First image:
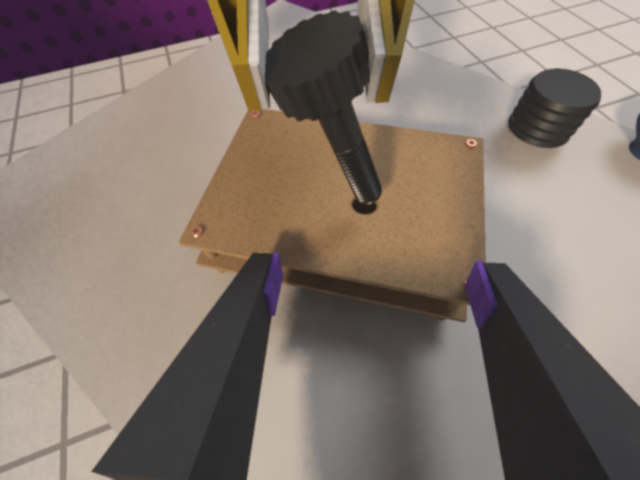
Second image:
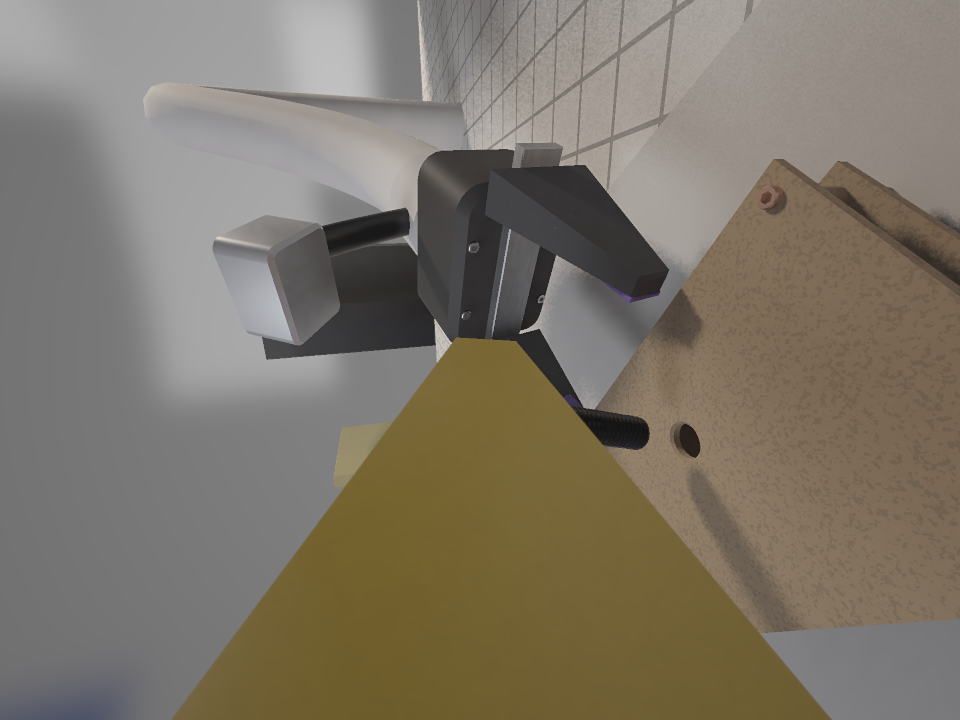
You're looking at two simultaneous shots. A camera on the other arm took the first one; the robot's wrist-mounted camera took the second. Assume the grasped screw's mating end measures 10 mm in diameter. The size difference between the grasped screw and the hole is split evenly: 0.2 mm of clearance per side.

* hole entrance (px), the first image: (364, 202)
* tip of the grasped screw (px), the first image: (368, 193)
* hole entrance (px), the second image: (684, 441)
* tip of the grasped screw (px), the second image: (636, 433)
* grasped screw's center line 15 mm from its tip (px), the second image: (598, 427)
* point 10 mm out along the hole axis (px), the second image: (654, 446)
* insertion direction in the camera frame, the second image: [0.97, -0.09, 0.23]
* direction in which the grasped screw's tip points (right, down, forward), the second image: [0.89, 0.18, 0.41]
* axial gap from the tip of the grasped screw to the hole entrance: 12.6 mm
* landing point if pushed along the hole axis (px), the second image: (673, 427)
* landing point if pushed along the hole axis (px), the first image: (365, 213)
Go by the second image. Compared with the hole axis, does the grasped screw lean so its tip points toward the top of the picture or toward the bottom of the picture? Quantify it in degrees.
down, 12 deg
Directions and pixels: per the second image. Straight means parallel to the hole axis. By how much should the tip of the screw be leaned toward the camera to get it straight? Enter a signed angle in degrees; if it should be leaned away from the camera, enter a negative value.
16°
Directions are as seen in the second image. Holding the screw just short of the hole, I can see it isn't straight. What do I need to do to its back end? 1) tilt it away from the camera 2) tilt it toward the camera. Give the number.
1
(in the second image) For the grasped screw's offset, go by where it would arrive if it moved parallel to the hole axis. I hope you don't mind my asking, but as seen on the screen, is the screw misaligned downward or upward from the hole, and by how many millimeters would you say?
Upward, 4.5 mm
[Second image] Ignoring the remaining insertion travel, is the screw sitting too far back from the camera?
Yes.
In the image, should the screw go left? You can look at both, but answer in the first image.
Yes
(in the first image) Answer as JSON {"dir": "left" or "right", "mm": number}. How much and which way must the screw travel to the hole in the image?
{"dir": "left", "mm": 1.0}
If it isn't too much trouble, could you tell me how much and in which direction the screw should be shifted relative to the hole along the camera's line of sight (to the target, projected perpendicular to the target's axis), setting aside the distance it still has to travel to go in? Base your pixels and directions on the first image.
5.2 mm away from the camera
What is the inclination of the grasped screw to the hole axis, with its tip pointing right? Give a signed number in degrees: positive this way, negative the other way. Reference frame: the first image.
19
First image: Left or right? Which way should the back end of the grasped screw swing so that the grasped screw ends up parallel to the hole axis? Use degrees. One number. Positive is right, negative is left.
19
